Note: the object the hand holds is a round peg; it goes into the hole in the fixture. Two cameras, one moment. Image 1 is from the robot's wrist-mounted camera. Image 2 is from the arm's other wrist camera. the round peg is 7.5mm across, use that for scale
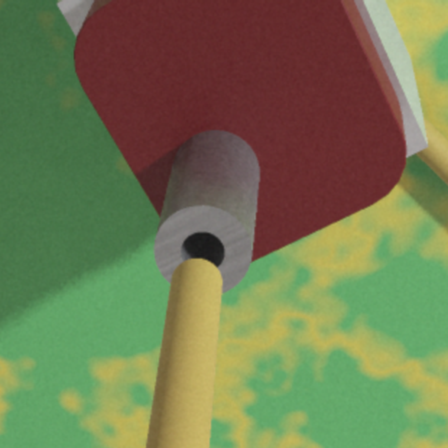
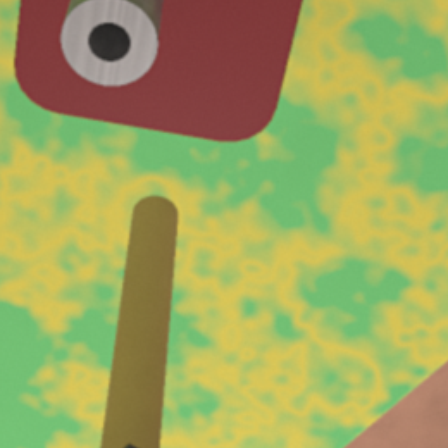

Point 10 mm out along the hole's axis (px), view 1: (198, 278)
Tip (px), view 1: (196, 282)
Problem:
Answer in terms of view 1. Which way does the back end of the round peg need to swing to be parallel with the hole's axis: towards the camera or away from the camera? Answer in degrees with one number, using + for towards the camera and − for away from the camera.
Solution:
-1
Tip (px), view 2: (155, 214)
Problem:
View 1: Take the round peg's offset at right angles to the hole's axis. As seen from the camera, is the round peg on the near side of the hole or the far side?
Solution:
near
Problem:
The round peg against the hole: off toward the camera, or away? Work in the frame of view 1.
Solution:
toward the camera
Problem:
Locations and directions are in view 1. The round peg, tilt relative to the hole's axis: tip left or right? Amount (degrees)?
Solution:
Left, 1°
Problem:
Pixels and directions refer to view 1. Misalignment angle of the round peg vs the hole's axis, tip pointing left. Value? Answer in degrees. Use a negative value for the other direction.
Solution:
1
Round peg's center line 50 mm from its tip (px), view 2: (131, 434)
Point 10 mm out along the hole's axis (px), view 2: (104, 65)
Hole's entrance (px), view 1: (202, 252)
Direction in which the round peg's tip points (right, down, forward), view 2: [0.00, -0.58, 0.81]
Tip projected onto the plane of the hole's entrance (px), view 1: (215, 169)
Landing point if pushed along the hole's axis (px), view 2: (167, 98)
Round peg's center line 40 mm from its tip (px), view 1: (179, 434)
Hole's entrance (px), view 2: (109, 42)
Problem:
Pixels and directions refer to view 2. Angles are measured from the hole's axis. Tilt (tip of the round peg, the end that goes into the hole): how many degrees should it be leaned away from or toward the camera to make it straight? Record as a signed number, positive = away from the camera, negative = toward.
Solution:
2°
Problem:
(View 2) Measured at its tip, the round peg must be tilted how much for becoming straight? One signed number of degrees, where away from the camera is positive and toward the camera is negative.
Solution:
+2°
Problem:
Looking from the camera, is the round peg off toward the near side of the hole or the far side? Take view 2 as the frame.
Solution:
Far side
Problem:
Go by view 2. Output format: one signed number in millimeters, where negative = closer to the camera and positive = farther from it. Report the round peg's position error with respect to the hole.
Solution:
9.5
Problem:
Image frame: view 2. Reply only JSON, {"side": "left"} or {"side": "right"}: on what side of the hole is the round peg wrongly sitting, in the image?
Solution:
{"side": "right"}
